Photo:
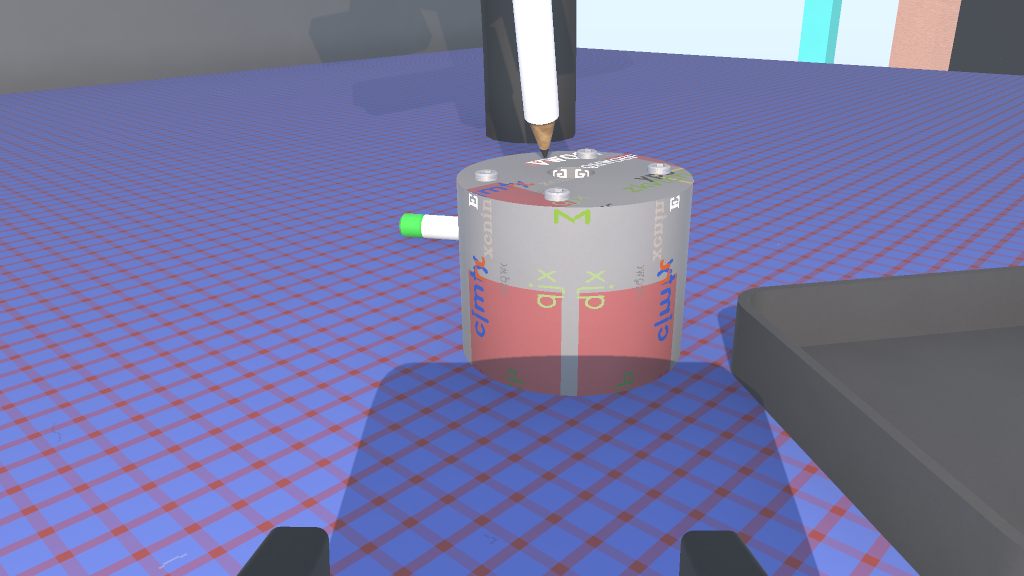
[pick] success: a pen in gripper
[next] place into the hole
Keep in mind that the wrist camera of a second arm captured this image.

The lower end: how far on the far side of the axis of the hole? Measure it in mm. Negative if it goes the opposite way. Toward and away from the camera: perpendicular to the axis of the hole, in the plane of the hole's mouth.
12.2
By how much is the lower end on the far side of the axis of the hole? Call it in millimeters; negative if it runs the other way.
12.2
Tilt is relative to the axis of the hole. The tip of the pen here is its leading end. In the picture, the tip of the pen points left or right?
right
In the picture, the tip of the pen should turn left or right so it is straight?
left
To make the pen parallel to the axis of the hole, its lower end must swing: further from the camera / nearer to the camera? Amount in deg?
20.6° nearer
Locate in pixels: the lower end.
(545, 157)
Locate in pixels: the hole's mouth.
(571, 172)
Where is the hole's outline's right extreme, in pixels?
(595, 172)
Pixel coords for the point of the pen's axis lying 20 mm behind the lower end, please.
(539, 92)
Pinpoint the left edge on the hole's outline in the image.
(547, 172)
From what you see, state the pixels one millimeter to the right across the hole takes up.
3.8
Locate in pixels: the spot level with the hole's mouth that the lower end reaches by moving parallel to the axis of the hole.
(545, 161)
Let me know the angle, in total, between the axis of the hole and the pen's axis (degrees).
21.0
